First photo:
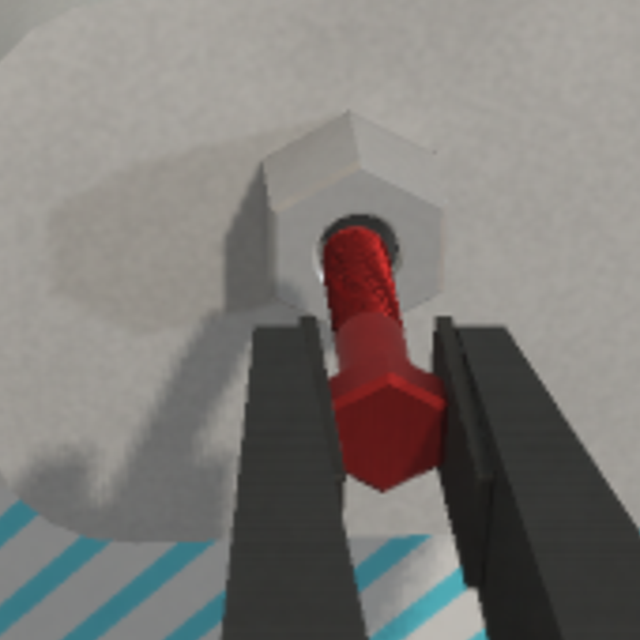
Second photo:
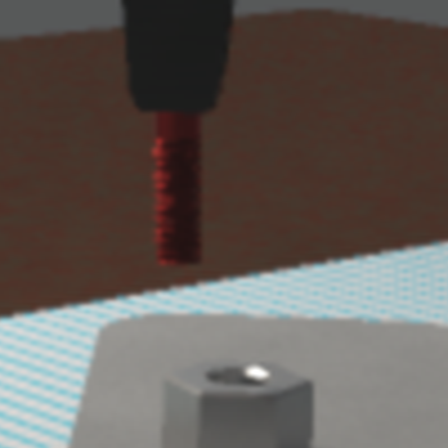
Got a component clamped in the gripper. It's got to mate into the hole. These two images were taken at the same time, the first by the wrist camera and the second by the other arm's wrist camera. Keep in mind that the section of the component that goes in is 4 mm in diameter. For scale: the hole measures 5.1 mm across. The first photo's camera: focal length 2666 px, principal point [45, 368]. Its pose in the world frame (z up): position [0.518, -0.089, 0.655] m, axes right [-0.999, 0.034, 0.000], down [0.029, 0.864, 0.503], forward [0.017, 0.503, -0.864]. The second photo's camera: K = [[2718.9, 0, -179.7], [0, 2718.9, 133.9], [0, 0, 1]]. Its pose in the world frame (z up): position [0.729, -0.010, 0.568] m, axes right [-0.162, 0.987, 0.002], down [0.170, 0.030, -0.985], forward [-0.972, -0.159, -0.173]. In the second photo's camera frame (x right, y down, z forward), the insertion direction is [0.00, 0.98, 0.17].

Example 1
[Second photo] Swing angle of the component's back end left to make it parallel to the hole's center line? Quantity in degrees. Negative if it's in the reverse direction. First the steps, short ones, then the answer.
Tip at [179, 260]
10 mm back along its center line: [178, 144]
If it were straight, that would be at [181, 144]
The difference has a component of 3.6 px left
At about 12.04 px/mm, that's 3.6 / 12.04 = 0.3 mm
Its back end leans asin(0.3 / 10) = 2° that way, so its tip points right
So: -2
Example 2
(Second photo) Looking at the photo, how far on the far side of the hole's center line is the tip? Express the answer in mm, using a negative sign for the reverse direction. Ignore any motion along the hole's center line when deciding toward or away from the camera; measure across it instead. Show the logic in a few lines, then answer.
The second photo: tip at [179, 260], hole at [238, 376]
The first photo: tip at [354, 256], hole at [358, 253]
Let g be the gap along the axis, d the offset away from the second photo's camera, and s the offset to the right in the second photo
s ≈ -5.3 mm
In the second photo it looks 9.5 mm out along the axis: 0.97 g + 0.26 d = 9.5
In the first photo it looks -0.2 mm across the axis (right is positive): 0.98 d - 0.2 s = -0.2
Solving: g = 10.1 mm, d = -1.3 mm
So: -1.3
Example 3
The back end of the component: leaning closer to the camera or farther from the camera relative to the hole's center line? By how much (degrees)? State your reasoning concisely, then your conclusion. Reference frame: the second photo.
If it were straight, the component would be seen about 78° from end-on
It's seen about 76° from end-on
Its back end leans 78 - 76 = 2° closer to the camera, so its tip points farther from the camera
So: closer, 2°
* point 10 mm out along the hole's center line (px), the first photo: [375, 331]
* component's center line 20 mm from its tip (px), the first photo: [385, 426]
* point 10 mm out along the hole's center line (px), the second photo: [242, 262]
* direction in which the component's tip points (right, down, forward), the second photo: [0.03, 0.98, 0.19]
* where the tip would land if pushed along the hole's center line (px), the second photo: [176, 378]
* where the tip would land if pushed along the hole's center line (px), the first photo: [337, 178]
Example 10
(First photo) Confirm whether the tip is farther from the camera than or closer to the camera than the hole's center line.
closer
